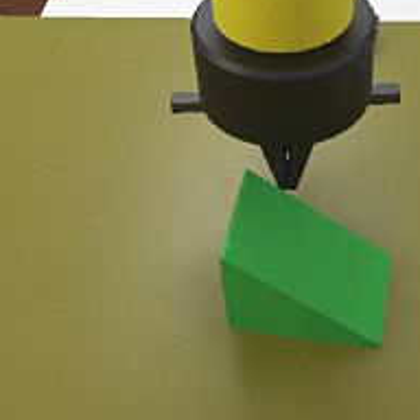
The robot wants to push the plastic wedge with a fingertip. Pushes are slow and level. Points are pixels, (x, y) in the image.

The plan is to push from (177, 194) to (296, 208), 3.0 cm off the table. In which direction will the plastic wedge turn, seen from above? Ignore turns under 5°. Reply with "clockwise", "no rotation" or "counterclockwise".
clockwise
